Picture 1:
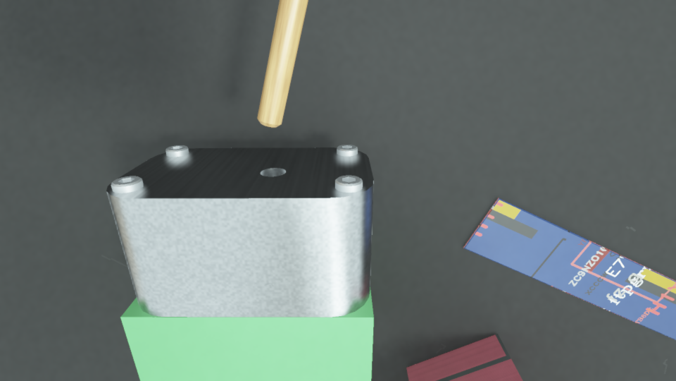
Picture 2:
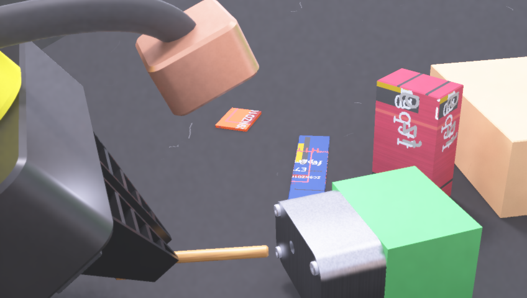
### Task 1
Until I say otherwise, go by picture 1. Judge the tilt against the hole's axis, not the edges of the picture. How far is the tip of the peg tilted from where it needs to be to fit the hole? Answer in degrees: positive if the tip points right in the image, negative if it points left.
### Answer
-16°

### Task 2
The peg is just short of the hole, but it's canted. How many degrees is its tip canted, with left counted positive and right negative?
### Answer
+16°

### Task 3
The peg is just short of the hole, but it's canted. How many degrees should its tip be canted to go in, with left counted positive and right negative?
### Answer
-16°
